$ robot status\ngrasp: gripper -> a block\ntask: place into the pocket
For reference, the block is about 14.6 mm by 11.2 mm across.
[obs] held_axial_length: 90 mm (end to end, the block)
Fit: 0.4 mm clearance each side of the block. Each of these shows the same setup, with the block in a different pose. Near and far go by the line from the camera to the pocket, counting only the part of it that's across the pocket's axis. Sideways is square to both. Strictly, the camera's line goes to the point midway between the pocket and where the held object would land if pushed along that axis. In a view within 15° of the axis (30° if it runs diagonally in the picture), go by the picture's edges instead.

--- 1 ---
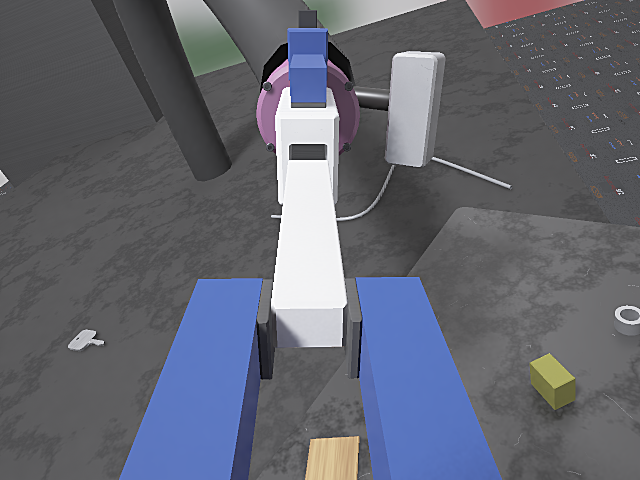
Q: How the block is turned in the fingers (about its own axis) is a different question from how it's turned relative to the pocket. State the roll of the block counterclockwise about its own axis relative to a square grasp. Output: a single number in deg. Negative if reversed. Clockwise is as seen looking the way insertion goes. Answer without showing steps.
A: 0
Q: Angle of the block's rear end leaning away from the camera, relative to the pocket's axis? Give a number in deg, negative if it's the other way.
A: 0
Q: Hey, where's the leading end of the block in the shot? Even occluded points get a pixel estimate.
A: [308, 174]
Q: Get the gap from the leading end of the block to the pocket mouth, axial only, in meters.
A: 0.019 m

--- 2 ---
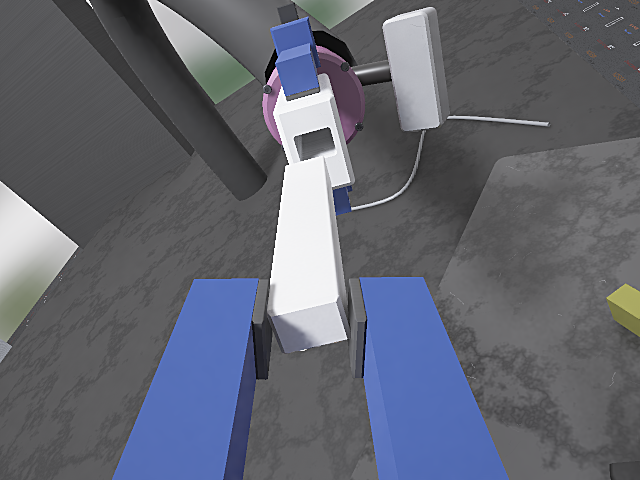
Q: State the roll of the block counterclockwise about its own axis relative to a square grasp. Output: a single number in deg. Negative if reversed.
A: 15
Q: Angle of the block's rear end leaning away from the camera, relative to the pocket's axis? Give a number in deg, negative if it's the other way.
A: 0
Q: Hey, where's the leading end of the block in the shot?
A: [308, 174]
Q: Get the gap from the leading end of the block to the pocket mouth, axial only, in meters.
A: 0.023 m

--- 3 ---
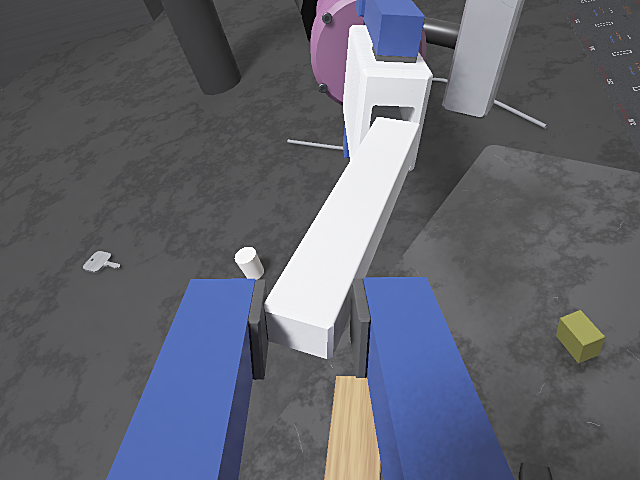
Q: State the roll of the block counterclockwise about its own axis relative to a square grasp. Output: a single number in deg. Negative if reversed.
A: 0
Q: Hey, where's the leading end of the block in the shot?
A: [396, 134]
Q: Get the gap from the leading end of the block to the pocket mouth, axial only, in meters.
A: 0.014 m

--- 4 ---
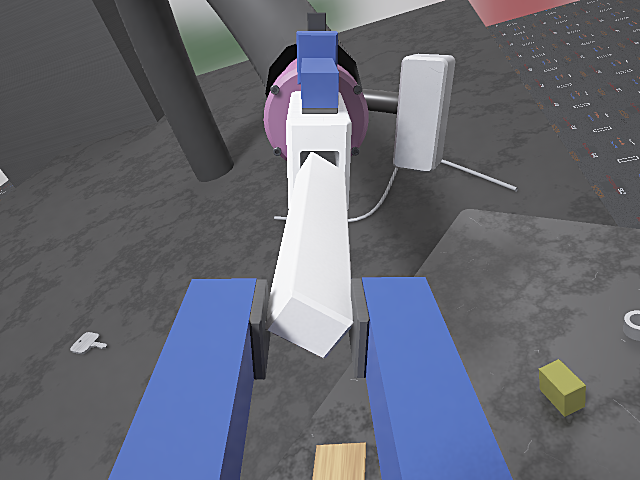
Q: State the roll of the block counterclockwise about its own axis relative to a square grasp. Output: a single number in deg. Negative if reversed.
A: -32
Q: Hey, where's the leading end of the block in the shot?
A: [320, 173]
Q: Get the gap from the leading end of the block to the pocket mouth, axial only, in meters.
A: 0.014 m

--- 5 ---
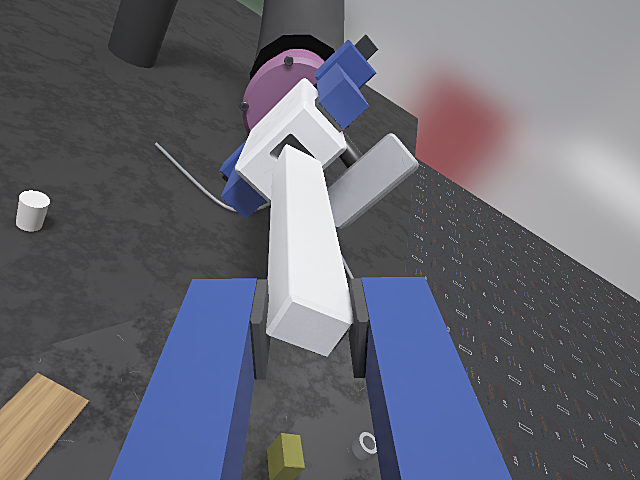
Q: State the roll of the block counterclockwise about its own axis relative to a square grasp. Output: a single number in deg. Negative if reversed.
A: -29
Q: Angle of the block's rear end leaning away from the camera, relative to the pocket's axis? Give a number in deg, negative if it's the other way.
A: 2
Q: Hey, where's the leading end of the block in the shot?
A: [296, 165]
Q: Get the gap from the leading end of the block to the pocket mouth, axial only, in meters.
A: 0.012 m

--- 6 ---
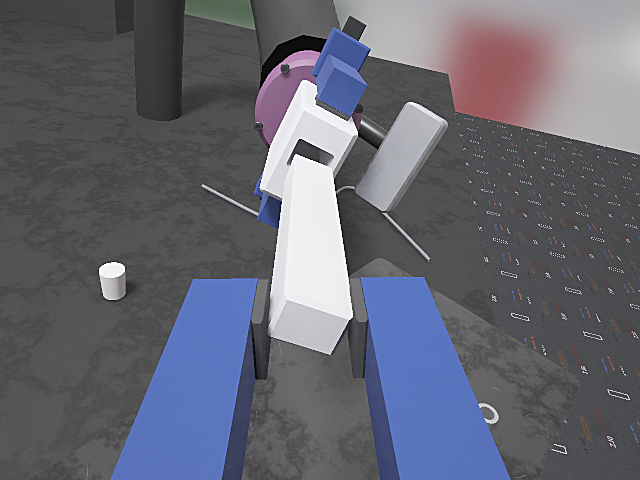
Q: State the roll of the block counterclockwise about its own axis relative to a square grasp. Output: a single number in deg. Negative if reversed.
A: -22
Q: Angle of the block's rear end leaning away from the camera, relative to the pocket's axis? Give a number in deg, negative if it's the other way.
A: 0
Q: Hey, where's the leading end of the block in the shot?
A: [308, 174]
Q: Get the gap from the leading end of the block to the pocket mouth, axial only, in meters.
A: 0.011 m

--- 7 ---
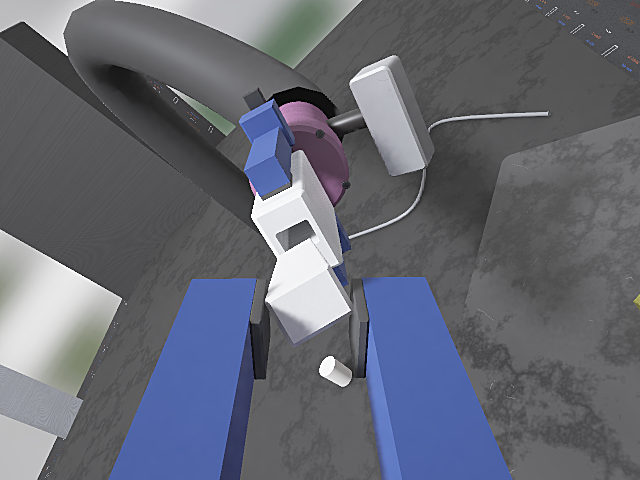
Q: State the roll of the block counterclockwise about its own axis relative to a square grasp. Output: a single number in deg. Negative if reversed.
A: 30
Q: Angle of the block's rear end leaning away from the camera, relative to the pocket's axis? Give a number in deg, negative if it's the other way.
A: -23
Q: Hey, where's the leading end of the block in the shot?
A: [301, 259]
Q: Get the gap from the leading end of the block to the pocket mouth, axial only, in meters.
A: 0.017 m

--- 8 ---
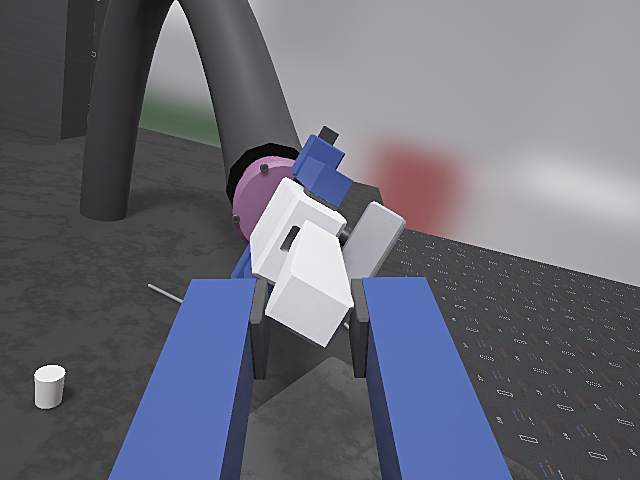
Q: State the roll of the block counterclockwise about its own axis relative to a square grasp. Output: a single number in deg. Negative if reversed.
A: -31
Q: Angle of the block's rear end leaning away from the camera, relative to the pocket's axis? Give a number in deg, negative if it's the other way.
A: -10
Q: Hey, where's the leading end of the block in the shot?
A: [315, 241]
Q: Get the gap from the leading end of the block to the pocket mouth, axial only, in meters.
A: 0.012 m
